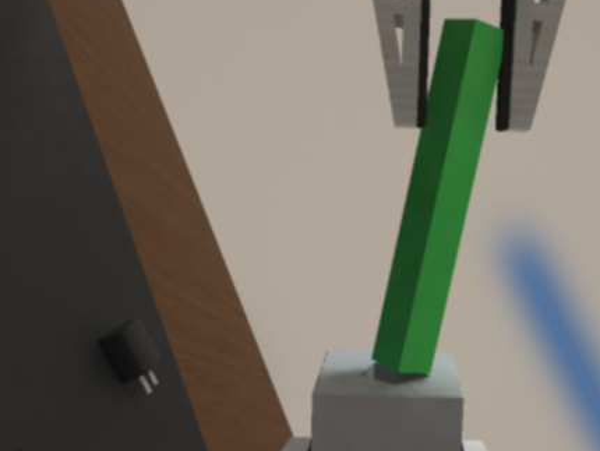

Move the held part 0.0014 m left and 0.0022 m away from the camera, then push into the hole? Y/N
No. Tilt the held part's tail end 10 deg left and 2 deg toward the camera, pivoting on its leading end. Turn it 7 deg counterclockwise, as seen from its tail end. Then make that move, and guide it straight in.
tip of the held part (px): [401, 363]
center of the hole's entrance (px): [394, 371]
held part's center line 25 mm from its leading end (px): [430, 235]
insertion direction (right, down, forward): [-0.04, 0.99, 0.16]
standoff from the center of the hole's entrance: 0.0024 m
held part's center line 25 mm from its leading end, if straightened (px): [406, 233]
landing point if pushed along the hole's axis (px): [401, 375]
